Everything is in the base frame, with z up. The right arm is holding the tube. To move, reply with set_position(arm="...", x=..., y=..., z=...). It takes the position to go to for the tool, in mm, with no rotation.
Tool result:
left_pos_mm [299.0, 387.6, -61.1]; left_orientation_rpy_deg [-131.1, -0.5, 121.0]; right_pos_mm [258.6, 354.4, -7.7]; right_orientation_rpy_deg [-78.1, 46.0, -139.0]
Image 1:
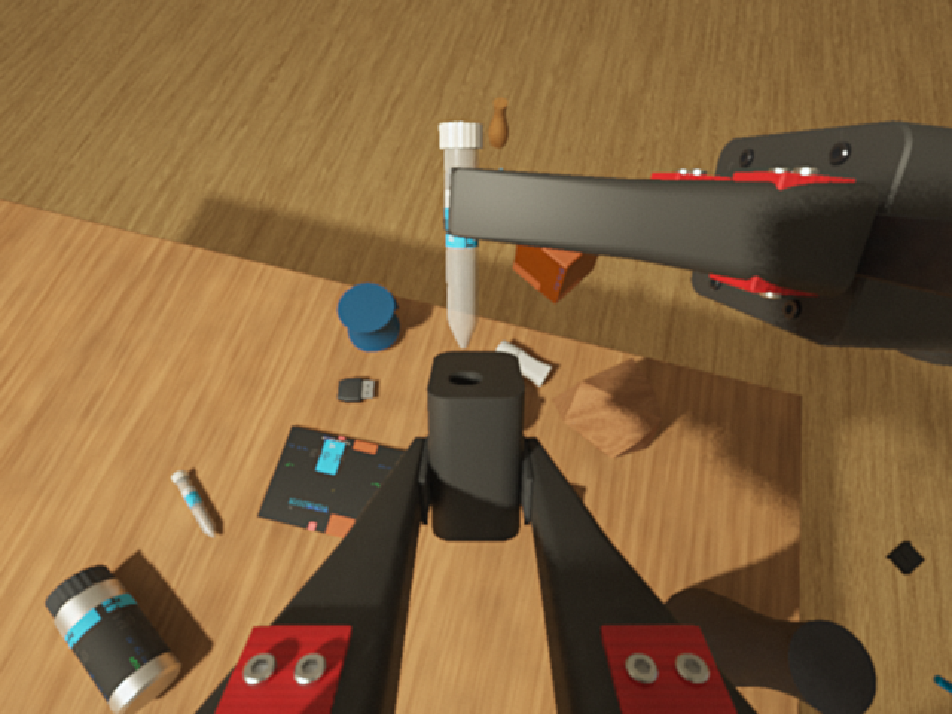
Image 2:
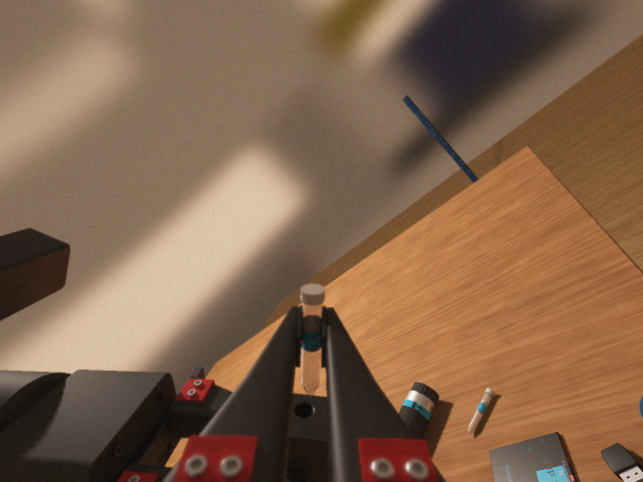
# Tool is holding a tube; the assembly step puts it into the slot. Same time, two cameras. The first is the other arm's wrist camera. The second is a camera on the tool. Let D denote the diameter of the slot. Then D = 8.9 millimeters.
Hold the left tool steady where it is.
set_position(arm="left", x=299.0, y=387.6, z=-61.1)
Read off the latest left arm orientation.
[-131.1, -0.5, 121.0]
